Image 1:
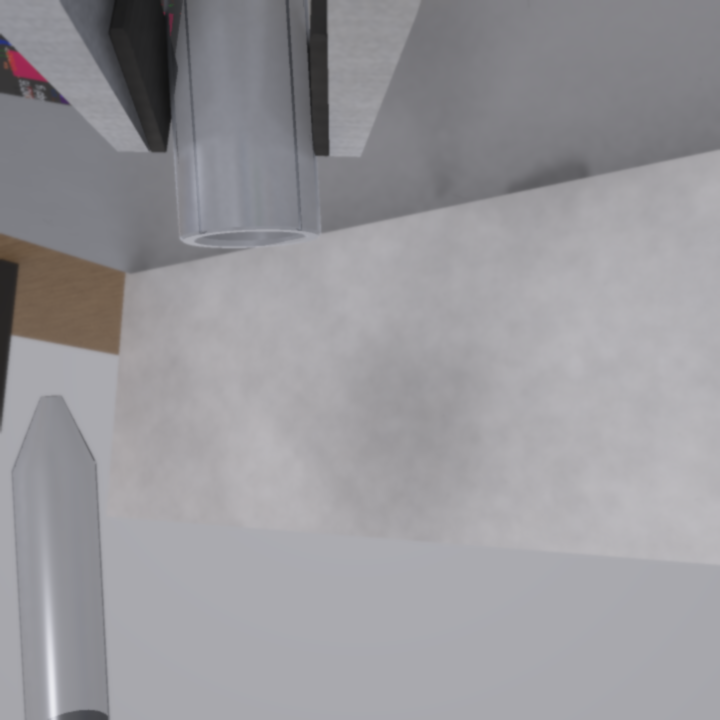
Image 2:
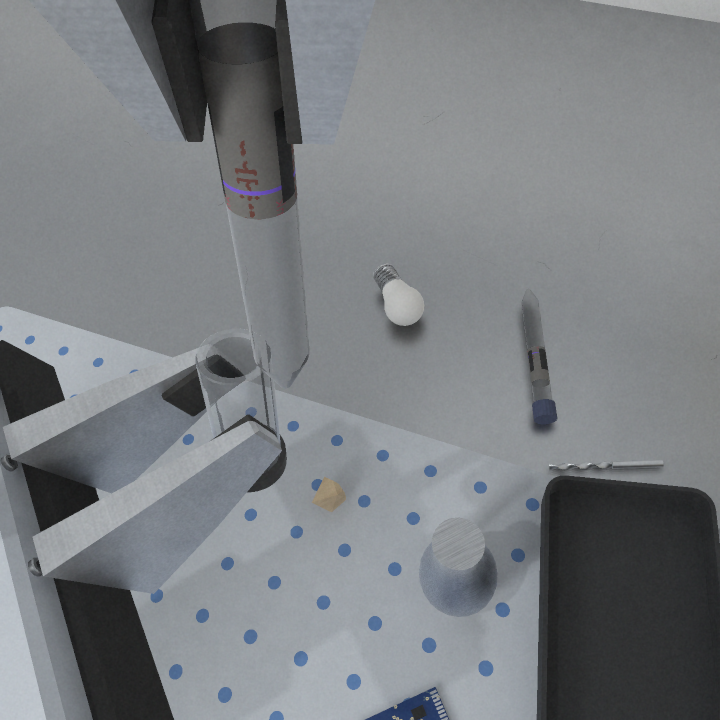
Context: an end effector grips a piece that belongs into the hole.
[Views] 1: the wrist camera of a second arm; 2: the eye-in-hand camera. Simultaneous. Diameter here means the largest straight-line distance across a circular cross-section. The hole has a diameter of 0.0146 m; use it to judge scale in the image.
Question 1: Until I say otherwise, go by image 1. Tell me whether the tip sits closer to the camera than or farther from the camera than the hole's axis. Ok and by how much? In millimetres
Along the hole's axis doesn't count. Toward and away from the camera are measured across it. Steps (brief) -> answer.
Image 1: tip at (51, 396), hole at (251, 239)
Image 2: tip at (285, 383), hole at (233, 354)
Let g be the gap along the axis, d the offset away from image 1's camera, and s the offset to the right in image 1
s ≈ -29.5 mm
In image 1 it looks 21.8 mm out along the axis: 0.99 g + 0.13 d + 0.02 s = 21.8
In image 2 it looks 10.1 mm across the axis (right is positive): 1.0 d + 0.01 s = 10.1
Solving: g = 21.3 mm, d = 10.4 mm
Final answer: Farther, 10.4 mm
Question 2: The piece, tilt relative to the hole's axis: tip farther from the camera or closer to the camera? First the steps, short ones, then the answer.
If it were straight, the piece would be seen about 94° from end-on
It's seen about 93° from end-on
Its tail end leans 94 - 93 = 1° closer to the camera, so its tip points farther from the camera
Final answer: Farther
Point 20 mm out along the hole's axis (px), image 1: (260, 377)
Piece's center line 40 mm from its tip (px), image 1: (65, 663)
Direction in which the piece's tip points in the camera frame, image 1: [-0.04, -1.00, -0.02]
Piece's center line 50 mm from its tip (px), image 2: (261, 196)
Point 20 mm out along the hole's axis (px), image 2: (224, 301)
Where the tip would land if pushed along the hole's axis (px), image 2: (290, 437)
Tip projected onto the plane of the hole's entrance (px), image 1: (39, 252)
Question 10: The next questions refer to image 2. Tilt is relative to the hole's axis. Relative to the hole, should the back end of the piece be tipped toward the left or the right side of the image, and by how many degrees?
Toward the right side, 2 degrees
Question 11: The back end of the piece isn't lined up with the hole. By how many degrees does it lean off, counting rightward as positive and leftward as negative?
-2°
